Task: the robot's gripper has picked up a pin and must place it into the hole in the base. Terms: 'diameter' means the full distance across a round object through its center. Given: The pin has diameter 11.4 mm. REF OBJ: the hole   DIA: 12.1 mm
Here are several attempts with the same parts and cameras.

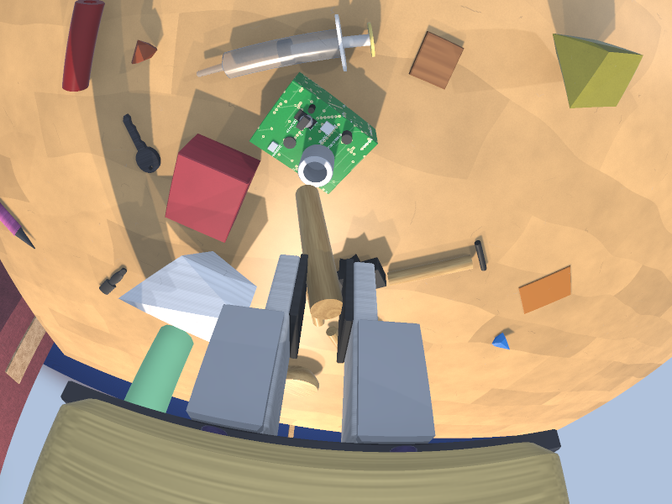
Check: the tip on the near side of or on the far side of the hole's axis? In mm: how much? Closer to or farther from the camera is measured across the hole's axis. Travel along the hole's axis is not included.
5.8 mm to the far side
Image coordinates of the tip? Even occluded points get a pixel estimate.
(307, 194)
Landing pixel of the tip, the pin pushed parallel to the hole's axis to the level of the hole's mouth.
(310, 181)
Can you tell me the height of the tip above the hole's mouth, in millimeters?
12.7

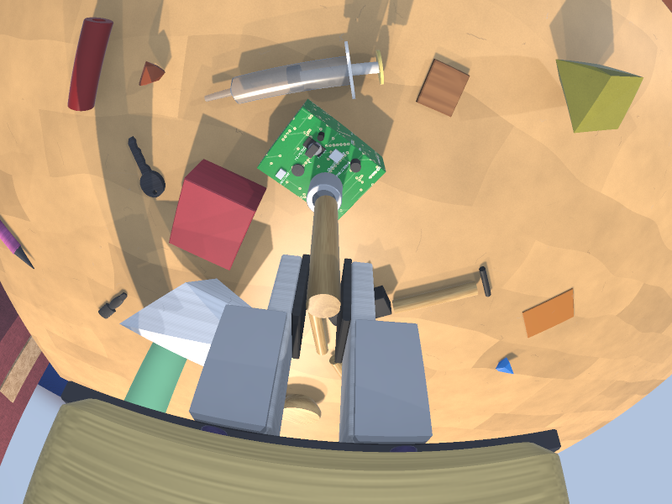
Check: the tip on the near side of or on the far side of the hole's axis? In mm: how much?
0.8 mm to the far side
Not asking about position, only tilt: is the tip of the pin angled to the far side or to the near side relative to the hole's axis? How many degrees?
1.5° to the far side
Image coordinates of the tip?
(326, 205)
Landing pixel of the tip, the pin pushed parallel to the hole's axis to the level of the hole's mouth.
(326, 202)
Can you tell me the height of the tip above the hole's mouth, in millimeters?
3.3

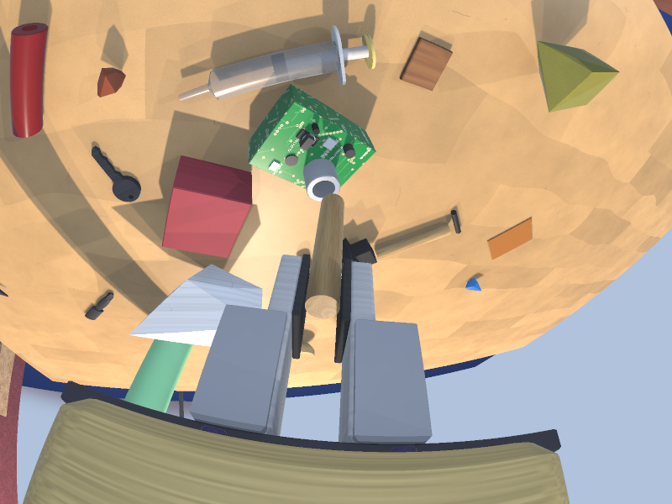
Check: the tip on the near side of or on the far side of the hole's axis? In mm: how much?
0.7 mm to the near side
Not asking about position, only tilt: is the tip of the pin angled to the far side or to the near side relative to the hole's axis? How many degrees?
17.8° to the far side
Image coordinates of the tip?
(332, 203)
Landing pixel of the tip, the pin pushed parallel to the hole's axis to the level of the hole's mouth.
(328, 187)
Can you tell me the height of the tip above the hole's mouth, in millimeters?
12.4

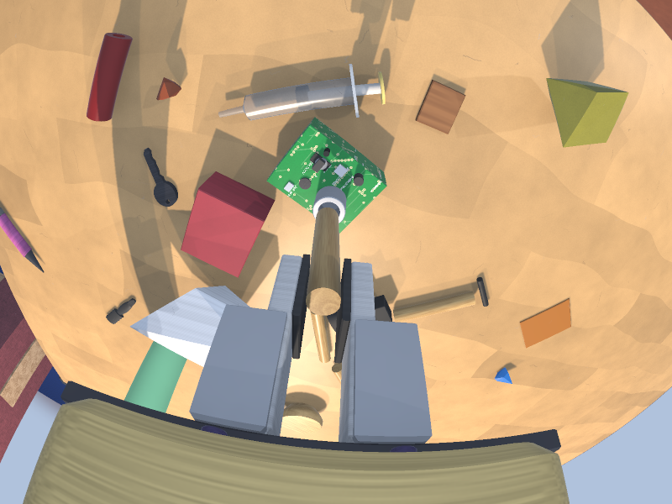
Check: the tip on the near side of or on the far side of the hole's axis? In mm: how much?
2.7 mm to the near side
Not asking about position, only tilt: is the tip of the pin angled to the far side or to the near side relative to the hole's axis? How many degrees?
6.1° to the far side
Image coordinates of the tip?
(327, 217)
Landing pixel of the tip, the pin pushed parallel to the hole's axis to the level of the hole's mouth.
(329, 207)
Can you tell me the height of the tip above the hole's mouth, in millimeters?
11.5

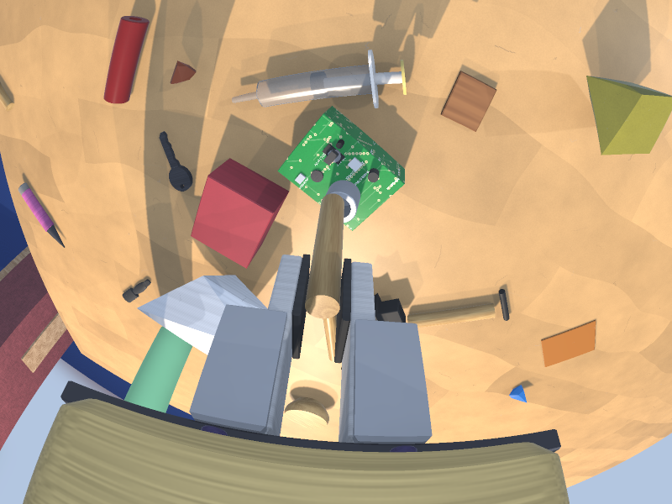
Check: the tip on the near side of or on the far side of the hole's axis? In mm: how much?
2.5 mm to the near side
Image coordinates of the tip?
(332, 203)
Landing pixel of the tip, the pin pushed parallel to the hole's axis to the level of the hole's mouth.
(333, 201)
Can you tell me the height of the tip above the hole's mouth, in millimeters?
2.5

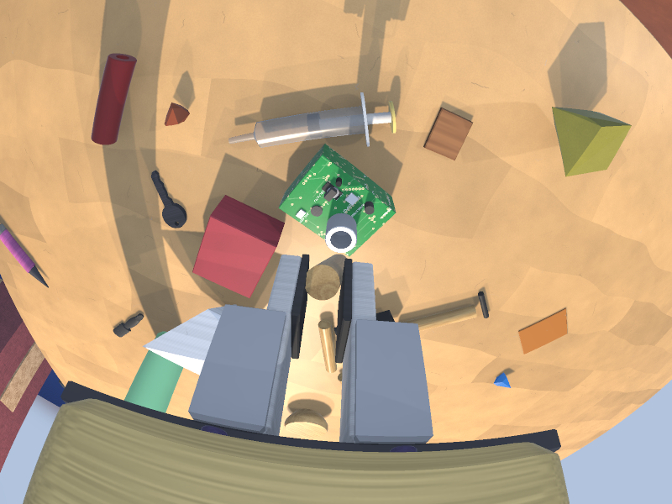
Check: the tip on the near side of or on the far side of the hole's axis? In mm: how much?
4.6 mm to the far side
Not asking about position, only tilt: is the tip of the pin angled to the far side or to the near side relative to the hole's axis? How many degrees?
32.8° to the far side
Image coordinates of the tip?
(338, 264)
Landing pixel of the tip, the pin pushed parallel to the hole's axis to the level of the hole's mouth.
(339, 246)
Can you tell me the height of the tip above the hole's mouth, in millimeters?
16.5

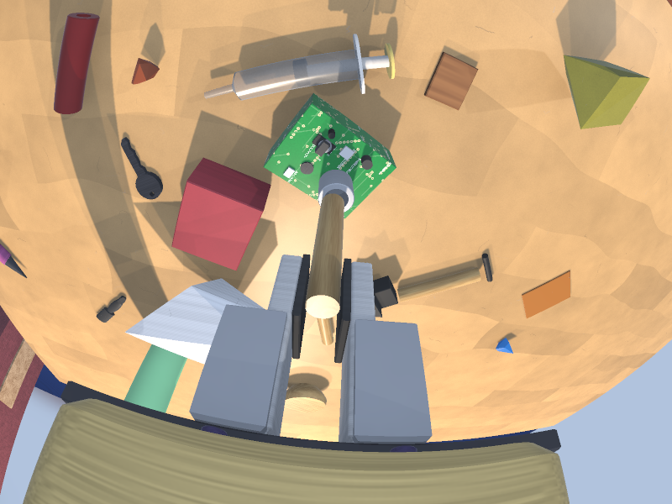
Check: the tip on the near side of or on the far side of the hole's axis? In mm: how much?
1.7 mm to the far side
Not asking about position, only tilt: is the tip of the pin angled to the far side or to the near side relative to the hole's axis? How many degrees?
3.7° to the far side
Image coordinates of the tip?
(332, 203)
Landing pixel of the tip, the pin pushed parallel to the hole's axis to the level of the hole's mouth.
(332, 202)
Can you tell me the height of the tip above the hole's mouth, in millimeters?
1.1

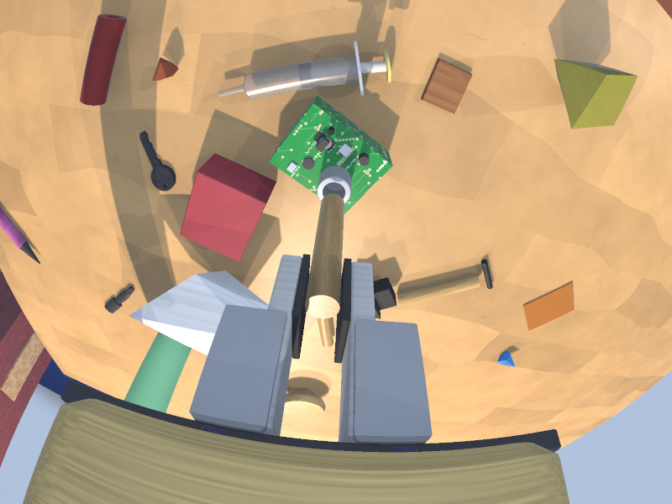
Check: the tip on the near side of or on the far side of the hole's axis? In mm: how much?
0.0 mm
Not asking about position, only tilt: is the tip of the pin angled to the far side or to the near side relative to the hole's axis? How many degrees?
0.0°
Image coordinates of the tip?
(332, 203)
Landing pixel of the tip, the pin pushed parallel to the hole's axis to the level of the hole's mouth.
(333, 192)
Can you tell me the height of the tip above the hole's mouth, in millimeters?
11.9
